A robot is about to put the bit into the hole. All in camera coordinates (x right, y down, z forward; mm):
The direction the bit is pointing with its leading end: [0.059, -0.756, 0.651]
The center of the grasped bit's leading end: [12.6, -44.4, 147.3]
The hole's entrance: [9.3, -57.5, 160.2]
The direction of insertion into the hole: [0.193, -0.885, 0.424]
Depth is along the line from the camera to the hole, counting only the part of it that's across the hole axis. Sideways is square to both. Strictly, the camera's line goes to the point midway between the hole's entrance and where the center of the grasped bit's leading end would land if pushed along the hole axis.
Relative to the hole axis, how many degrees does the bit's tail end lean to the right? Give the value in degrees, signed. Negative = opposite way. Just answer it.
6
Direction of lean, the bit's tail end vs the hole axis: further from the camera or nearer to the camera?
Nearer
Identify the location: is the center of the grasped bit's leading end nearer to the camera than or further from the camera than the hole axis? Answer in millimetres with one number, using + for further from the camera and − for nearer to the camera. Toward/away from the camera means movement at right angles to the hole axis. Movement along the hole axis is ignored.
-7
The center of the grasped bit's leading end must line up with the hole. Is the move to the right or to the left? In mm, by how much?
Left, 6 mm
